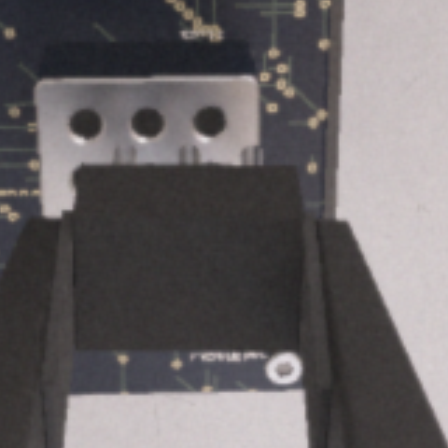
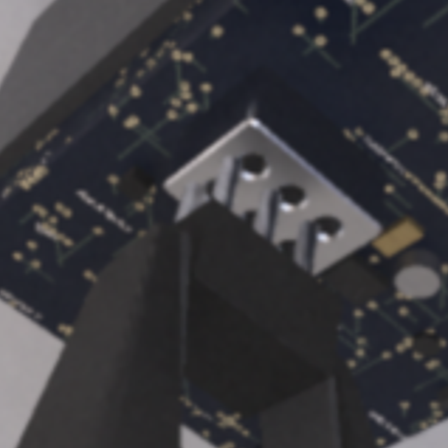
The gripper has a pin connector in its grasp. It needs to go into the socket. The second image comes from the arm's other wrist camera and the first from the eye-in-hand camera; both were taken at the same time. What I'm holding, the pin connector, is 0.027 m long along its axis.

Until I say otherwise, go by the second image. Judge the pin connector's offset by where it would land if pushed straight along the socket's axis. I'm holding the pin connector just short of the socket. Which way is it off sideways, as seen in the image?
Left.
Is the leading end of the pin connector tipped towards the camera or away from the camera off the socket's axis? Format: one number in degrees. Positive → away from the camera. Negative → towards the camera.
-2
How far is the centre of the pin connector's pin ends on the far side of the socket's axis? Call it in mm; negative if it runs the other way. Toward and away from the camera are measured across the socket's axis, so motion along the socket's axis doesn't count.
-5
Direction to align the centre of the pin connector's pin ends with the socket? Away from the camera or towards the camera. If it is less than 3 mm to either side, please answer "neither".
away
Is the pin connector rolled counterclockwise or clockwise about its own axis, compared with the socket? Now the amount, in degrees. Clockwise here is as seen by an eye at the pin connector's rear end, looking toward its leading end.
clockwise, 1°
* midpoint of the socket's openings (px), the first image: [148, 152]
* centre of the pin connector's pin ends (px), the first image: [188, 184]
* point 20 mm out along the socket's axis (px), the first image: [147, 223]
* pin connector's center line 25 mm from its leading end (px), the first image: [187, 275]
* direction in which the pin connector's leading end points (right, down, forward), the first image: [0.00, -0.37, 0.93]
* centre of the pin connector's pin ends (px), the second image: [252, 208]
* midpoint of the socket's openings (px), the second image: [272, 210]
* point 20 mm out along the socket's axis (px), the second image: [253, 303]
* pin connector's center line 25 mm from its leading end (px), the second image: [223, 338]
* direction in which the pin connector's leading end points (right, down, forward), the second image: [0.16, -0.70, 0.70]
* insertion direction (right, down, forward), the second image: [0.16, -0.67, 0.73]
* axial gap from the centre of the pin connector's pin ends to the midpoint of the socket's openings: 6 mm
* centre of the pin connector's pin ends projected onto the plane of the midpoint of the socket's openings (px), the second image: [257, 184]
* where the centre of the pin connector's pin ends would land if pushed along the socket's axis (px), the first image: [187, 166]
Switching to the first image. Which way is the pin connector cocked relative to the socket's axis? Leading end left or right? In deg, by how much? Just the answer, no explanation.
right, 1°
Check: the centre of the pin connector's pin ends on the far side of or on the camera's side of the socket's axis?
far side
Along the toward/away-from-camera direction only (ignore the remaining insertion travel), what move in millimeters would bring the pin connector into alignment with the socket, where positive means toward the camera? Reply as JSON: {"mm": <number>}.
{"mm": 2}
